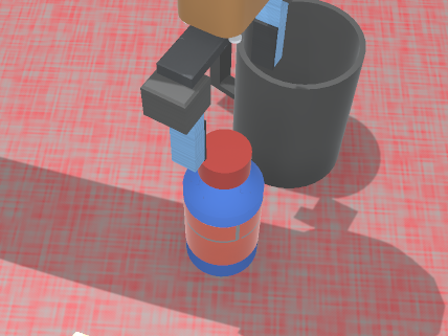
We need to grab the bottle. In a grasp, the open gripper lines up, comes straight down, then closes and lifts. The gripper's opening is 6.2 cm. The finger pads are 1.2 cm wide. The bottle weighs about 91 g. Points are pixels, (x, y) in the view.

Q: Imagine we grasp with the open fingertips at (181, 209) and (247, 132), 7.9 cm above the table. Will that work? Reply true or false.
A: true
